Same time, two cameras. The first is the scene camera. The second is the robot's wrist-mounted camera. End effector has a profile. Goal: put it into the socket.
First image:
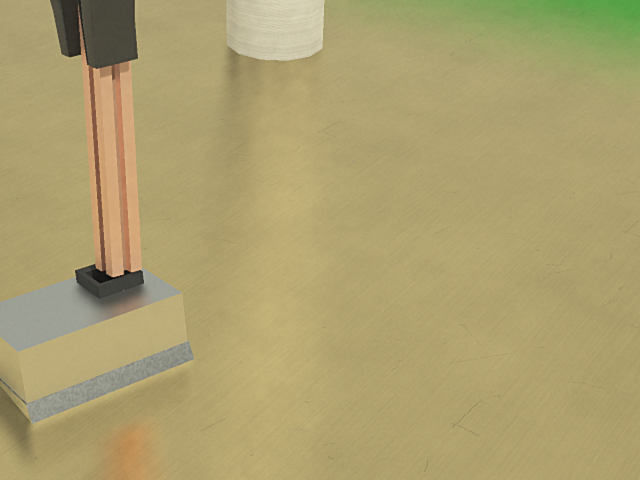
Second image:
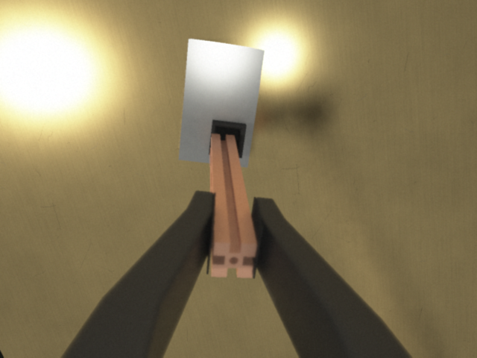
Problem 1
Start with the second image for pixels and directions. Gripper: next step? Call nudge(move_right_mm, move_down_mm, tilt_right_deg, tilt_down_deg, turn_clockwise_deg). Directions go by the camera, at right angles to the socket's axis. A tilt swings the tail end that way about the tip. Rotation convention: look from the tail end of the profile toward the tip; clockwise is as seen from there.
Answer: nudge(3.7, -3.1, -1, -5, 2)
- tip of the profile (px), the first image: (118, 268)
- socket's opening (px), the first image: (108, 270)
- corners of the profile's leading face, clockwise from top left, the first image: (95, 267), (124, 260), (141, 269), (112, 277)
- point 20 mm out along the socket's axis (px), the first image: (103, 230)
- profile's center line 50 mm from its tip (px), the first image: (112, 161)
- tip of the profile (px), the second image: (221, 145)
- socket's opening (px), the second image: (227, 140)
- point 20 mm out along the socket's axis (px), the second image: (228, 148)
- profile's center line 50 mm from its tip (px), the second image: (225, 176)
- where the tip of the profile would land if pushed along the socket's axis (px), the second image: (221, 144)
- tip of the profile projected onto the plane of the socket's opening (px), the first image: (119, 270)
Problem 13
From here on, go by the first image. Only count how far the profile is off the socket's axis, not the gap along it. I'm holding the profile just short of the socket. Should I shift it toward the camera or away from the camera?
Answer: I should shift it away from the camera.
